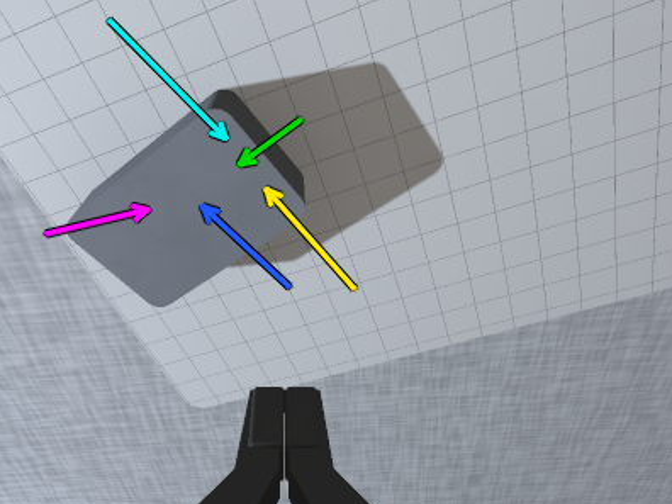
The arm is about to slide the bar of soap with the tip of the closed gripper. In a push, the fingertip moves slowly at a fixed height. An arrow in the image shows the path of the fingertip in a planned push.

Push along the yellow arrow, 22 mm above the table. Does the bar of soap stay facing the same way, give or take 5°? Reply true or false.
false
